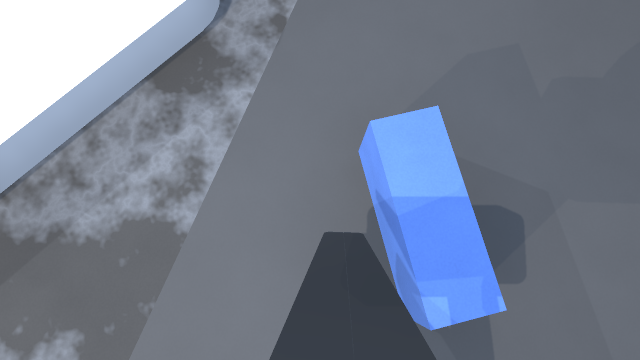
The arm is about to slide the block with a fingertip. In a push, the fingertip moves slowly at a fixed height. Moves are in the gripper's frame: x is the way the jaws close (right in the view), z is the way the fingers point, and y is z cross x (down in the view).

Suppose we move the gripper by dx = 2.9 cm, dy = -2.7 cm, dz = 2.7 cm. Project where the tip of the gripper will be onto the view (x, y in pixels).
(419, 137)

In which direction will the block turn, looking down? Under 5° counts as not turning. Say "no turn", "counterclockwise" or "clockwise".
clockwise
